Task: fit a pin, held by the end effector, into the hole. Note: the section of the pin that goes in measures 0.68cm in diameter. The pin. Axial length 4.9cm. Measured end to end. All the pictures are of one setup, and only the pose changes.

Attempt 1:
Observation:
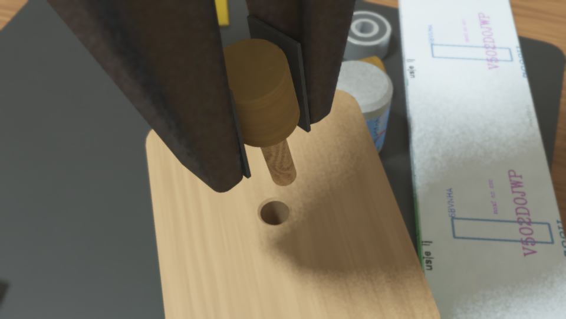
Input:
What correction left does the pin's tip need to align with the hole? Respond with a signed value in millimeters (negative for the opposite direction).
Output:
+4
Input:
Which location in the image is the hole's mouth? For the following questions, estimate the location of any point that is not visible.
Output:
[274, 211]
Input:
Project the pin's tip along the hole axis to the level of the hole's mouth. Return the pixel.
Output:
[288, 222]

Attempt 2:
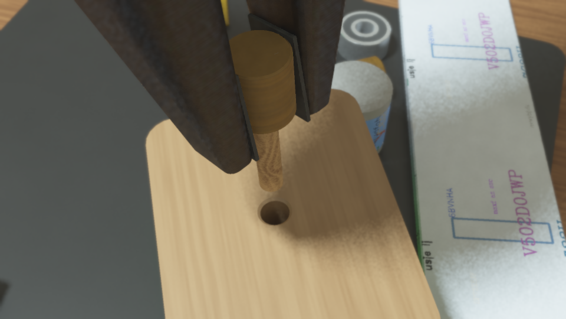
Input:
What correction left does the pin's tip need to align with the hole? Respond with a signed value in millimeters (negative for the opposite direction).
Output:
0
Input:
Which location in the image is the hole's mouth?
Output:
[274, 211]
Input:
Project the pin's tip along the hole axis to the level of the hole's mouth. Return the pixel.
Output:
[274, 211]
